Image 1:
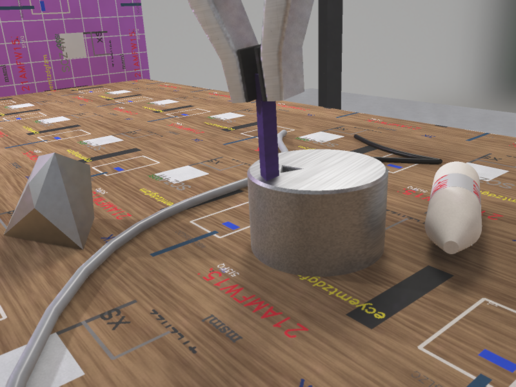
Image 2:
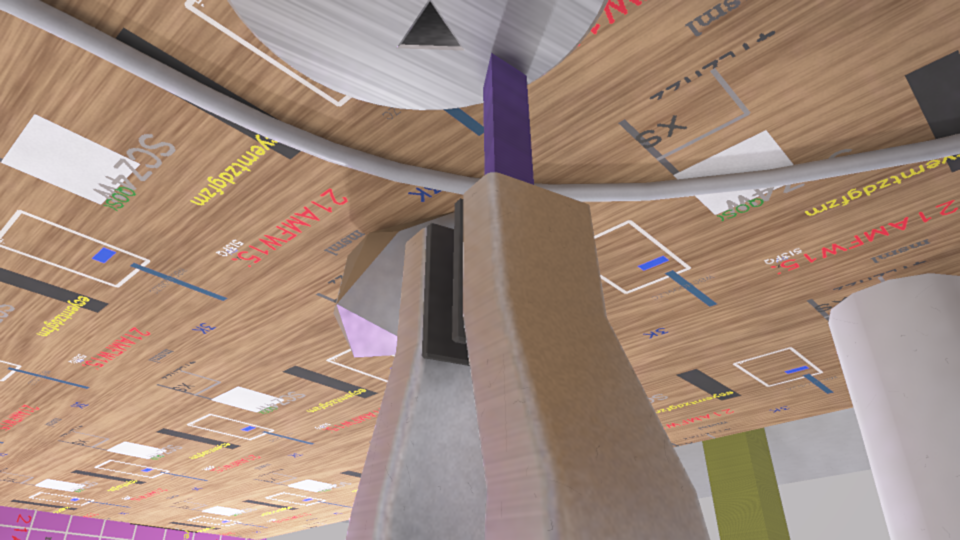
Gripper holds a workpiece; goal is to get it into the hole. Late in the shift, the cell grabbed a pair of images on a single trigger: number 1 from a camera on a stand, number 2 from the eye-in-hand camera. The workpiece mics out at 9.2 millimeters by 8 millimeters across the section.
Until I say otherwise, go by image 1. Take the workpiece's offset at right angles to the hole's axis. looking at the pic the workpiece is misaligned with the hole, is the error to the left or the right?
to the left
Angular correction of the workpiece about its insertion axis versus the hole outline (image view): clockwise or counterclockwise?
clockwise
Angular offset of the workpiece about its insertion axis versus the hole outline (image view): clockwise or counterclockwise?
counterclockwise
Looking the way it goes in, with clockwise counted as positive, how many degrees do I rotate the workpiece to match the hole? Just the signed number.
+23
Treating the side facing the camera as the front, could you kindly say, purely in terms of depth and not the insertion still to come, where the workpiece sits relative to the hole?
In front of it
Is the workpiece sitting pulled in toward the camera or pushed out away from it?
Pulled in toward the camera, 12.8 mm.
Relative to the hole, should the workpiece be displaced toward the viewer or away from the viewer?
Away from the viewer
